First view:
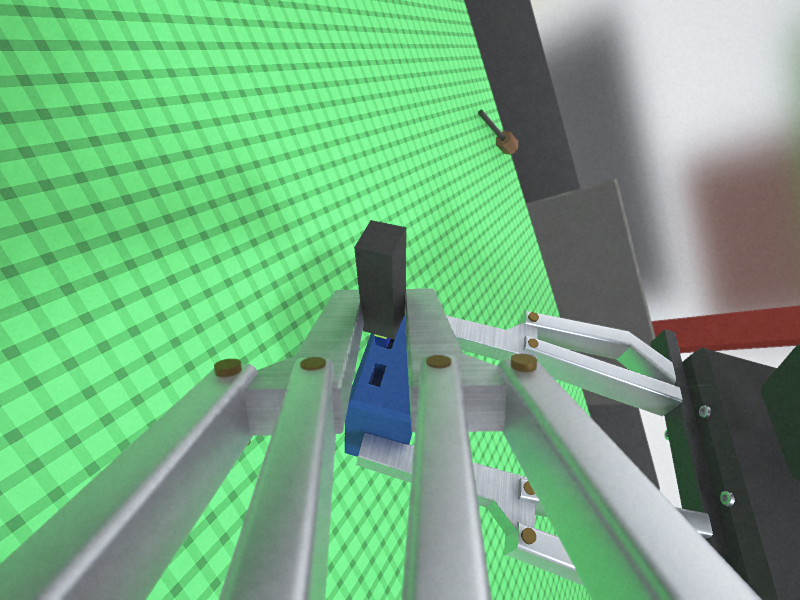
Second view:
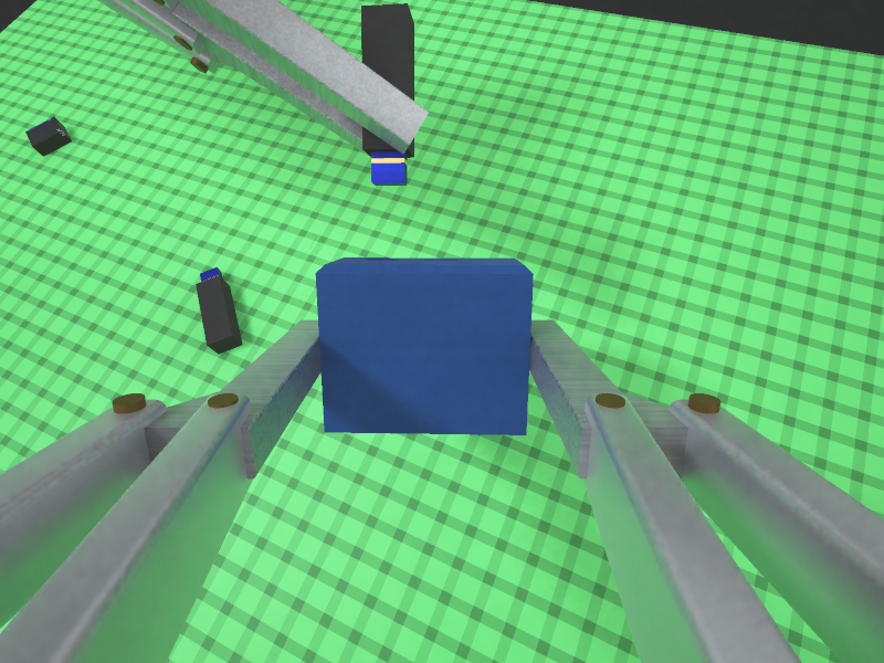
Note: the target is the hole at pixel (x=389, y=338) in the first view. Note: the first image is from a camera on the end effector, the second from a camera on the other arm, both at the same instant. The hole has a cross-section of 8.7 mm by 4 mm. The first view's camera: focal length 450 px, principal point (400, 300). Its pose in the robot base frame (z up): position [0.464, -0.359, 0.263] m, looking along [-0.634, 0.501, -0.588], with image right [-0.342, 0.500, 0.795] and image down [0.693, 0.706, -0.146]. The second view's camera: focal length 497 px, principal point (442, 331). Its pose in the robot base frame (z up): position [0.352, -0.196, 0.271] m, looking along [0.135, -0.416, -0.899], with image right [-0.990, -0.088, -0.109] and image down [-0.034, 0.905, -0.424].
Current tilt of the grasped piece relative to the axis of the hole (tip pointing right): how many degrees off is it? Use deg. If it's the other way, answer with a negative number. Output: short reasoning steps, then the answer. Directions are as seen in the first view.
Tip at (385, 336)
30 mm back along its center line: (382, 267)
If it were straight, that would be at (394, 270)
The difference has a component of 12.0 px left
At about 3.77 px/mm, that's 12.0 / 3.77 = 3.2 mm
Its rear end leans asin(3.2 / 30) = 6° that way, so its tip points right
So: 6
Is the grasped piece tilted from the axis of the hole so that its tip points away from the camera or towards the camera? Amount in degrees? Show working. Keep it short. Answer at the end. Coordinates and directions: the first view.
Tip at (385, 336)
30 mm back along its center line: (382, 267)
If it were straight, that would be at (394, 270)
The difference has a component of 1.6 px away from the camera
At about 2.7 px/mm, that's 1.6 / 2.7 = 0.6 mm
Its rear end leans asin(0.6 / 30) = 1° that way, so its tip points towards the camera
So: towards, 1 deg
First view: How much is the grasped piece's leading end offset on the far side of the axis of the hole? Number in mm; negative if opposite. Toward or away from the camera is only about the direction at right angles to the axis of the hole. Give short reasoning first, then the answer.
The first view: tip at (385, 336), hole at (389, 338)
The second view: tip at (389, 184), hole at (440, 259)
Let g be the gap along the axis, d the offset away from the first view's camera, and s the offset to the right in the first view
s ≈ -1.2 mm
In the first view it looks 0.5 mm out along the axis: 0.58 g + 0.81 d = 0.5
In the second view it looks 19.1 mm out along the axis: 1.0 g + 0.01 d - 0.08 s = 19.1
Solving: g = 19.1 mm, d = -13.1 mm
So: -13.1
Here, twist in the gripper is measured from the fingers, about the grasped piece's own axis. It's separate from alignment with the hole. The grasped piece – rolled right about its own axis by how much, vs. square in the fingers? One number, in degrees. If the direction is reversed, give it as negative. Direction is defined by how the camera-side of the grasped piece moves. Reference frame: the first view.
-19
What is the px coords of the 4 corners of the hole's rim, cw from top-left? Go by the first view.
(386, 328), (397, 330), (391, 349), (380, 346)
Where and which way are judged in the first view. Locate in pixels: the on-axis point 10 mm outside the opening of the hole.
(391, 322)
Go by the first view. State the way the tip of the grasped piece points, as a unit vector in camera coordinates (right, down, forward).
[0.01, 0.67, 0.74]
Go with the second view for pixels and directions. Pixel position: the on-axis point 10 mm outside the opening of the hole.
(440, 221)
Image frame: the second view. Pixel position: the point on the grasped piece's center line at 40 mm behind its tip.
(388, 17)
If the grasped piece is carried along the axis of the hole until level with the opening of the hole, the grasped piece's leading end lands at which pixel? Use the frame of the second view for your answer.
(390, 259)
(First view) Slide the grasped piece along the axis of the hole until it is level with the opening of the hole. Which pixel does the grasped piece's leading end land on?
(381, 368)
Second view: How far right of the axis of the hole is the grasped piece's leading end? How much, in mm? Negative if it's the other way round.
-13.2
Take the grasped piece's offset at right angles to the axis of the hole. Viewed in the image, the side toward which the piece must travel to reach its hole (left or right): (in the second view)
Right
